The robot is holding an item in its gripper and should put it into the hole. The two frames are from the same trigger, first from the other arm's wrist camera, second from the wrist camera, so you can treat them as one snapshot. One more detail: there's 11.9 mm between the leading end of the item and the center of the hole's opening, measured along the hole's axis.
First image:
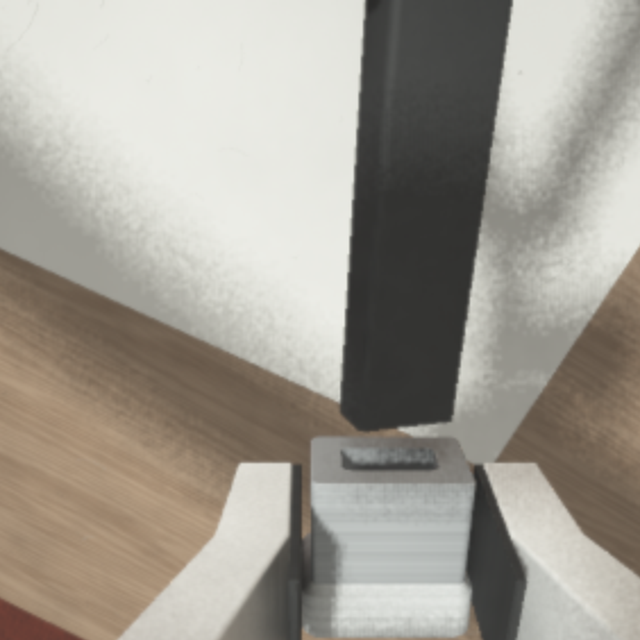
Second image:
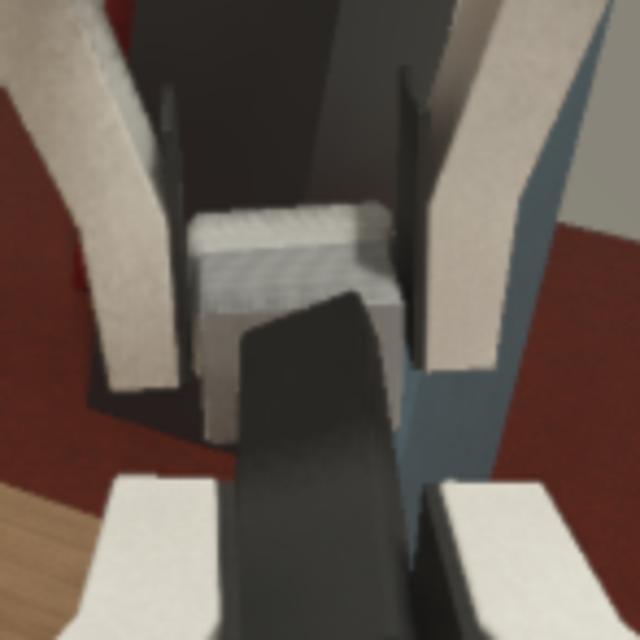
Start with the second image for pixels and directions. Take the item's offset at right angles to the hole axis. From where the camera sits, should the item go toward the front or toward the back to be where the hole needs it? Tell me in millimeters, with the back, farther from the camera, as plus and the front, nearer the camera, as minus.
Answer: +10.7 mm
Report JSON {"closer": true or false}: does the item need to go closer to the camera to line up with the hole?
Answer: {"closer": false}
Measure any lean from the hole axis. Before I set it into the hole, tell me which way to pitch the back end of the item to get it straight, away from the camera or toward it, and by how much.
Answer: Away from the camera by 2.2°
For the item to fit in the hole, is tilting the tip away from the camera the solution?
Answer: No
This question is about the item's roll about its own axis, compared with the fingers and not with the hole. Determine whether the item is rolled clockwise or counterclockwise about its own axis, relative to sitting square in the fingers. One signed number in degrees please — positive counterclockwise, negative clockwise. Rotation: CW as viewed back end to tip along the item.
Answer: +24.7
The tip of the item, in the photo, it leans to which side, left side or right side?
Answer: right
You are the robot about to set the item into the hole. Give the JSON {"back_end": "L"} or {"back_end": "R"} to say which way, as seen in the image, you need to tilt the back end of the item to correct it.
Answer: {"back_end": "R"}
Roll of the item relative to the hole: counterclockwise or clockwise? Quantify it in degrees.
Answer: Counterclockwise, 20.1°
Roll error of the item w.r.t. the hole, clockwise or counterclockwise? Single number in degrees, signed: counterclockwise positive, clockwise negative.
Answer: +20.1
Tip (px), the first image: [395, 415]
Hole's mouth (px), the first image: [388, 458]
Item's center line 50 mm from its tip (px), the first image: [436, 17]
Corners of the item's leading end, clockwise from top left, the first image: [336, 409], [428, 399], [455, 421], [359, 432]
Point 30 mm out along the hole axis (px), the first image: [398, 276]
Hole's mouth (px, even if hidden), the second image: [301, 375]
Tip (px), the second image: [309, 341]
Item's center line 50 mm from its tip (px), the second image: [322, 565]
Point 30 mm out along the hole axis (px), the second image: [317, 496]
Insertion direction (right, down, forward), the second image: [0.01, -0.61, 0.80]
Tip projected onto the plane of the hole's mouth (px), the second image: [303, 299]
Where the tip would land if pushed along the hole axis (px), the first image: [391, 486]
